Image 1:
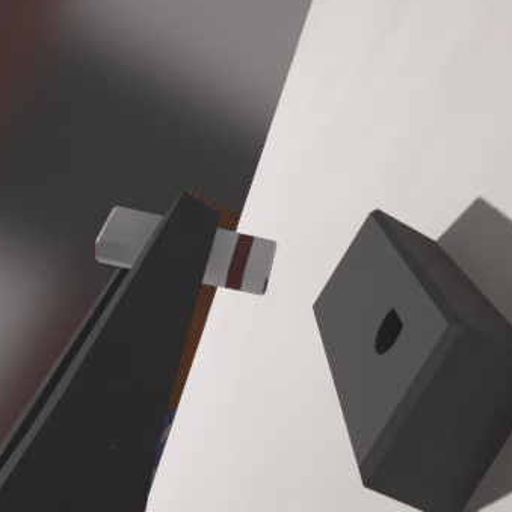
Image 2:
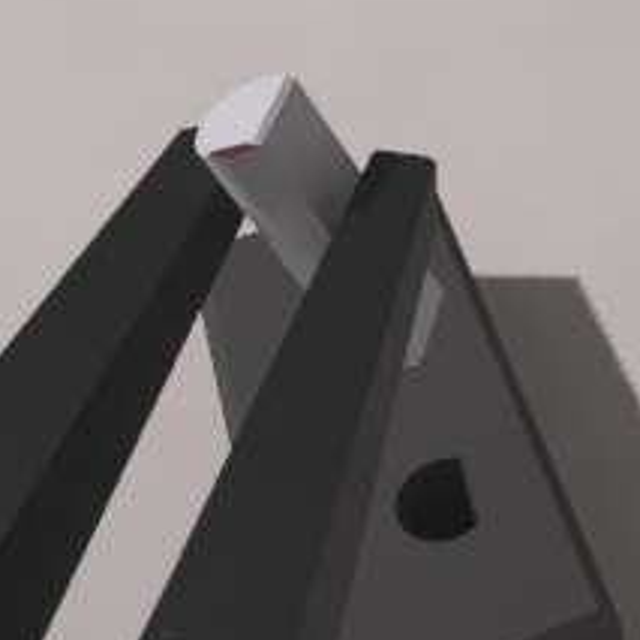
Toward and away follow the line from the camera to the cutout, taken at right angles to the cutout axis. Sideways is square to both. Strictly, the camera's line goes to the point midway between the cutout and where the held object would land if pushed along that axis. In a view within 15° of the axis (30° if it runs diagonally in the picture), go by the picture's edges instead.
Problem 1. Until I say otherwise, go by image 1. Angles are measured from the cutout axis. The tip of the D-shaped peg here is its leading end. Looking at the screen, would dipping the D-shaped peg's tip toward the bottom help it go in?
Yes
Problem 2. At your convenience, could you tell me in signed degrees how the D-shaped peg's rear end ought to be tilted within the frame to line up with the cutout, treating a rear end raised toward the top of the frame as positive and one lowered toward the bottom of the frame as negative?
+14.5°
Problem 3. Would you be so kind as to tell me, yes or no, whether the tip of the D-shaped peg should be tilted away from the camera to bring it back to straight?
Yes
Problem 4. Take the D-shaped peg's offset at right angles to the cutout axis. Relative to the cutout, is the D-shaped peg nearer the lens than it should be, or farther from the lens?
Farther
